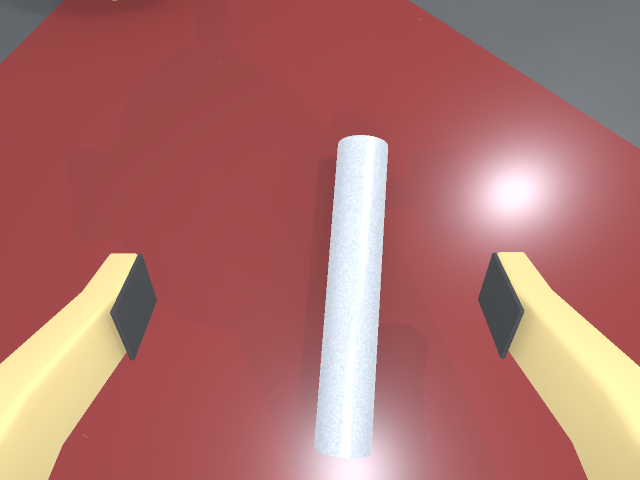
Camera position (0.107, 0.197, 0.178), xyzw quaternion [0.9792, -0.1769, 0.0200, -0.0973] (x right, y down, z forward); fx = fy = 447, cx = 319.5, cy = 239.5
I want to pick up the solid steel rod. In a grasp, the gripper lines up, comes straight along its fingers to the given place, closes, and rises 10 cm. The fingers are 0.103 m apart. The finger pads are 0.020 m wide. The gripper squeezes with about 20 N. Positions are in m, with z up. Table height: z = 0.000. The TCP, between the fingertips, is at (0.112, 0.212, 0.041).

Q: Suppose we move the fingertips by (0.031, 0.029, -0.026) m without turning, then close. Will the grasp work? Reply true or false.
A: true

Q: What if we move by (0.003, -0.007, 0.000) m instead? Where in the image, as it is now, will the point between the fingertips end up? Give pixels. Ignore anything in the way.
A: (334, 295)

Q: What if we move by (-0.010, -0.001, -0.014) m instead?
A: (291, 293)

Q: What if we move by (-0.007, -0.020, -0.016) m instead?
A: (319, 345)

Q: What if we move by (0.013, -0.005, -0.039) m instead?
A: (351, 288)
